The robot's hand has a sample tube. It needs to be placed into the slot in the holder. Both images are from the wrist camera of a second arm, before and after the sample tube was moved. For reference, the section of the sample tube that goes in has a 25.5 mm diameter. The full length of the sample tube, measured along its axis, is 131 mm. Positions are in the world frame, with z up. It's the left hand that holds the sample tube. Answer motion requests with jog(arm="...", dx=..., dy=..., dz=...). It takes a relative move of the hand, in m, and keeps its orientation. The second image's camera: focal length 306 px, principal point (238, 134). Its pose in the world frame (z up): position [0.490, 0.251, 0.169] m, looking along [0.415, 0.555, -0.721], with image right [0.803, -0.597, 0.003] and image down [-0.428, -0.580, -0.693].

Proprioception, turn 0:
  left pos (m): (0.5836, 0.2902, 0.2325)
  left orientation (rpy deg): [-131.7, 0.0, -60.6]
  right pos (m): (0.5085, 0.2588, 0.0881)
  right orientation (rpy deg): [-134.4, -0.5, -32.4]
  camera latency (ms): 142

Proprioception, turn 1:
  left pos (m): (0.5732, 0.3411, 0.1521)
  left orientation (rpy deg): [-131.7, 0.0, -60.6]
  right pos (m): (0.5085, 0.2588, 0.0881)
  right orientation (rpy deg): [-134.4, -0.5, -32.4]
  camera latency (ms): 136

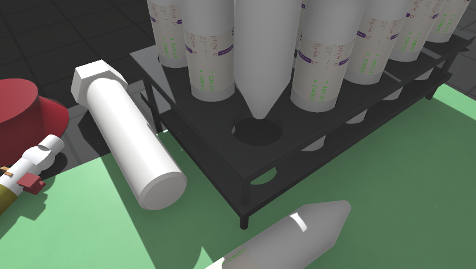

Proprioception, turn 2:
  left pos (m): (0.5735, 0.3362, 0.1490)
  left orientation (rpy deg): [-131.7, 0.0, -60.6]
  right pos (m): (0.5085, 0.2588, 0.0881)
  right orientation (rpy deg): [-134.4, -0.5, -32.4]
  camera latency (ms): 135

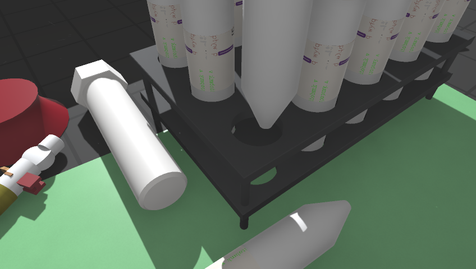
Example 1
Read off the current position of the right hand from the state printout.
(0.5085, 0.2588, 0.0881)
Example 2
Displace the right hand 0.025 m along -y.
jog(arm="right", dx=0.0000, dy=-0.0250, dz=0.0000)
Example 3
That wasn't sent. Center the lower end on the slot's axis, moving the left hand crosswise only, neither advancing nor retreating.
jog(arm="left", dx=-0.0021, dy=0.0038, dz=0.0000)
